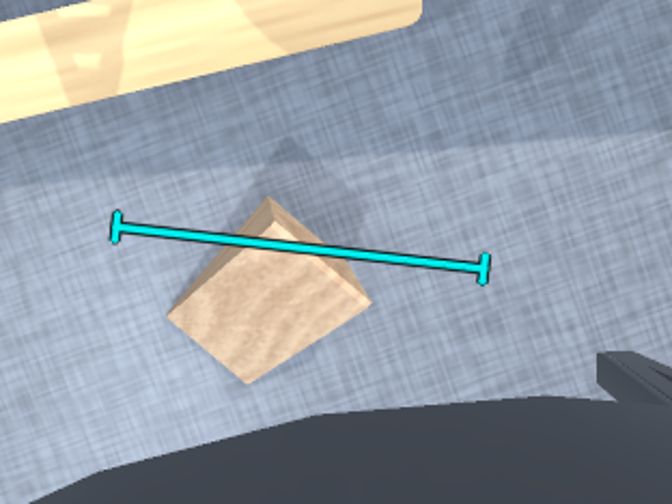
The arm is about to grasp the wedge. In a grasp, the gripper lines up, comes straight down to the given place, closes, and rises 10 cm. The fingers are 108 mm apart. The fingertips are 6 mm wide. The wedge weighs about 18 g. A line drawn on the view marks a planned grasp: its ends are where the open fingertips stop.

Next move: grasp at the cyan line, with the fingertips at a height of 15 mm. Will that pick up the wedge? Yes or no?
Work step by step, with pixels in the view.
Open fingertips: [116, 226] and [483, 268]
Way in: clear.
The fingers overlap it by 15 mm from their tips.
They meet a corner or a slope.
That's too steep for friction to hold.
Answer: No
